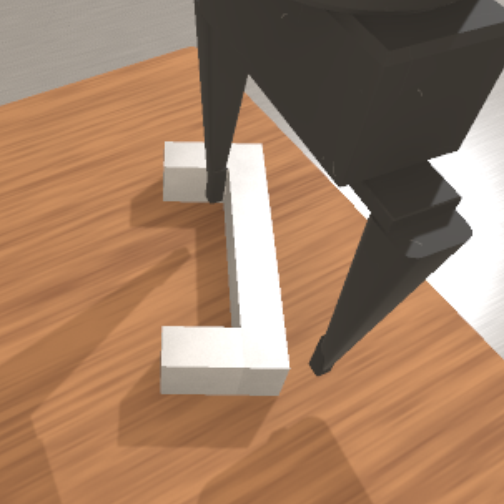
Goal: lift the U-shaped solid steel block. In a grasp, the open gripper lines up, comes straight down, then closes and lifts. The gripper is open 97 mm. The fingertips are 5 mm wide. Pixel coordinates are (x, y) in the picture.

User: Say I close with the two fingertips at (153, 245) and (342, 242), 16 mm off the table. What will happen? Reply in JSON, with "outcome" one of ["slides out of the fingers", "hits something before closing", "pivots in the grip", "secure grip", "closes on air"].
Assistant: {"outcome": "secure grip"}
